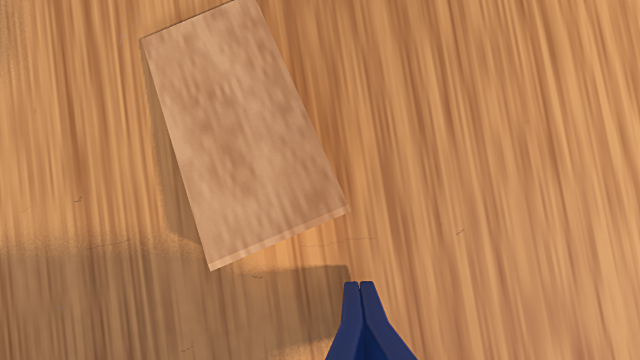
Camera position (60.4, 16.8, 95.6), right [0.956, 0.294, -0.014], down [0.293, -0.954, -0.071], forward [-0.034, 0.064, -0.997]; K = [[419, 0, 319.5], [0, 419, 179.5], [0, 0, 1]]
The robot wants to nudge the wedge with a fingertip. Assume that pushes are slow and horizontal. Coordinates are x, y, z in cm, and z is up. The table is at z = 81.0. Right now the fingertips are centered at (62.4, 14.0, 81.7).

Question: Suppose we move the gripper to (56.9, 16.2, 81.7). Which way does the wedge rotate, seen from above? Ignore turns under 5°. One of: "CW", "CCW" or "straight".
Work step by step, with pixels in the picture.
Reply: The push goes from (358, 311) to (218, 196).
In the picture, it goes mostly left.
The center of mass is at (251, 150).
The push's line passes below the center of mass.
Pushing left, below the center of mass, turns it clockwise.
Answer: CW
